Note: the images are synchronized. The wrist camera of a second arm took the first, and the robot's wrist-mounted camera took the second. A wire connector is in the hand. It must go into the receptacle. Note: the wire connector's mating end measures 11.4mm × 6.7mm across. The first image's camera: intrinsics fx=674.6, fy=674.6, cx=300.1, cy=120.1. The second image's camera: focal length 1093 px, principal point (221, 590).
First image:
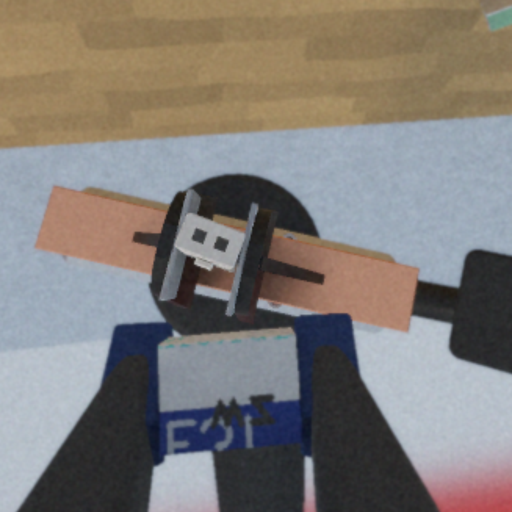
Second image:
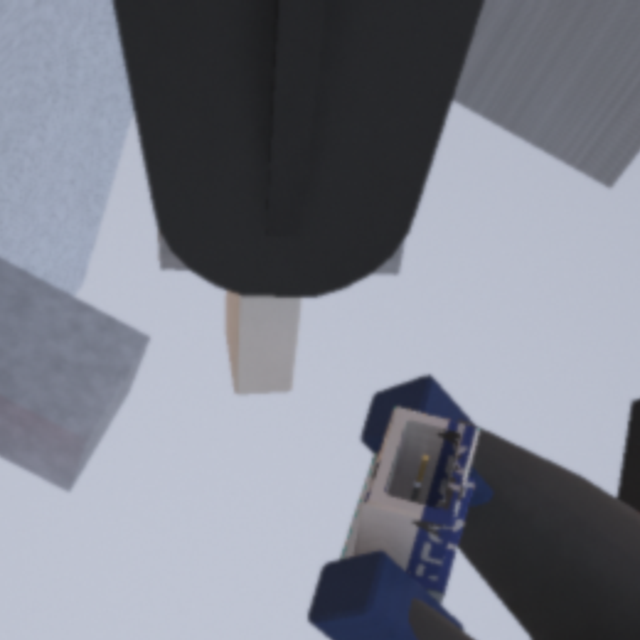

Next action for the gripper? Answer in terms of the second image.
Tilt the wire connector's rear end 3 deg nearer to the camera, pivoting on its tip. Twist it 24 deg clockwise, as seen from its rear end. Shift the wire connector 21 mm to the right and 7 mm nearer to the camera. Then guide it straight in.

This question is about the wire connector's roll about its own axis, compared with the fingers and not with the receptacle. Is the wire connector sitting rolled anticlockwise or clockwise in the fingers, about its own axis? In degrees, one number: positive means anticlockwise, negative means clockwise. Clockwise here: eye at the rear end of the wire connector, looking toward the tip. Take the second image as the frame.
7
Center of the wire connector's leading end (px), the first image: (210, 239)
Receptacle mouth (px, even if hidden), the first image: (235, 368)
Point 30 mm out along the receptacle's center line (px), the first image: (239, 349)
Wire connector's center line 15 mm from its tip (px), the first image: (211, 244)
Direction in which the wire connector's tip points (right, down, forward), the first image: [0.11, -0.23, -0.97]
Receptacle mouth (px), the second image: (423, 463)
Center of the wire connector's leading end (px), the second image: (257, 359)
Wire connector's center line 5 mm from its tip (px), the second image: (260, 326)
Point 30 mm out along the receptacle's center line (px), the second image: (476, 265)
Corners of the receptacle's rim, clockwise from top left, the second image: (406, 418), (463, 433), (442, 509), (382, 494)
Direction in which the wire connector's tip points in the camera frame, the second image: [-0.02, 0.55, 0.84]
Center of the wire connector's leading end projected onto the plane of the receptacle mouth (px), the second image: (256, 395)
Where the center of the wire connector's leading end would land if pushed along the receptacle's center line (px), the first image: (207, 238)

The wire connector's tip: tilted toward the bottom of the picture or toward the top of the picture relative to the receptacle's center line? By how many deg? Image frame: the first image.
0 deg
